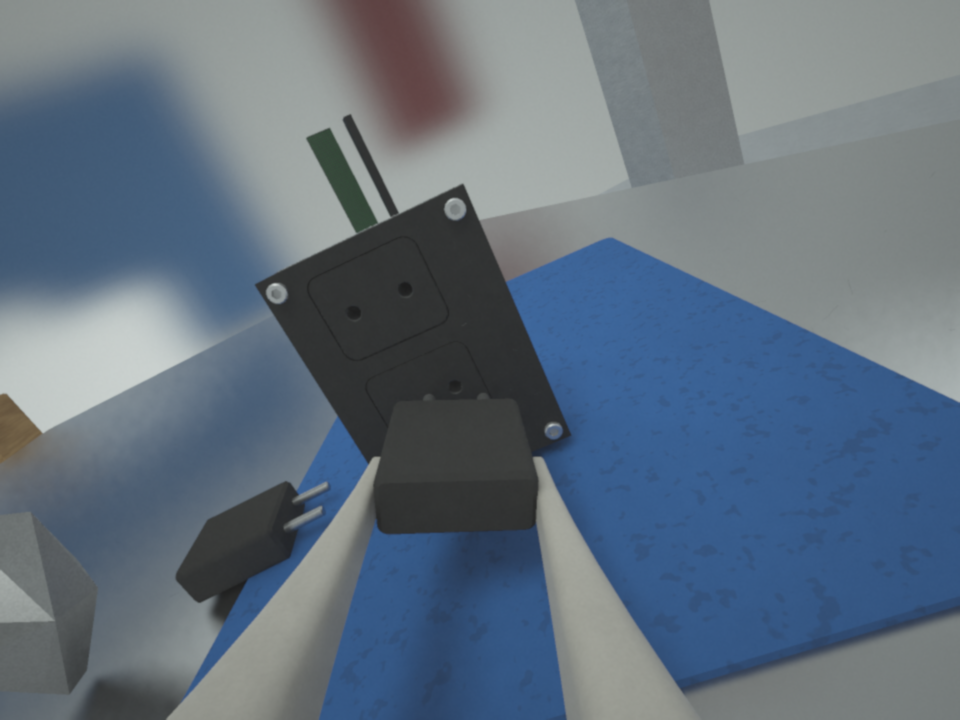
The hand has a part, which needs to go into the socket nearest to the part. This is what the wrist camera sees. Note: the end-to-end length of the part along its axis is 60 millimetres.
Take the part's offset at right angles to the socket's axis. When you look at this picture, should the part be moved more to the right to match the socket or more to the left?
left
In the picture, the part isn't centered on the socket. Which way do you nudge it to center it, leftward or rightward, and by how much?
Leftward, 9.0 mm
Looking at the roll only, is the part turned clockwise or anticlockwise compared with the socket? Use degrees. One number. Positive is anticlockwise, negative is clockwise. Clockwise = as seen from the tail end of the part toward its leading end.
-24.0
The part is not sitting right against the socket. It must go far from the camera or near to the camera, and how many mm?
Far from the camera, by 0.8 mm.
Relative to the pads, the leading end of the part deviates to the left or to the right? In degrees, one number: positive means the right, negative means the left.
-2.8
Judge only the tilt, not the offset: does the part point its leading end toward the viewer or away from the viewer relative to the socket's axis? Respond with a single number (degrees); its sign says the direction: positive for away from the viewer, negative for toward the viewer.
0.4
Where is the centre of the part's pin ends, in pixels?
(456, 398)
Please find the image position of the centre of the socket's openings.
(430, 397)
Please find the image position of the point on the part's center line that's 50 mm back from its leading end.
(456, 482)
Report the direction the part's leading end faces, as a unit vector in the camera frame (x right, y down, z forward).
[-0.05, -0.35, 0.94]
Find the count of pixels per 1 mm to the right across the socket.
2.8
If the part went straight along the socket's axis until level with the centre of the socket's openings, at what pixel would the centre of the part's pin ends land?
(456, 396)
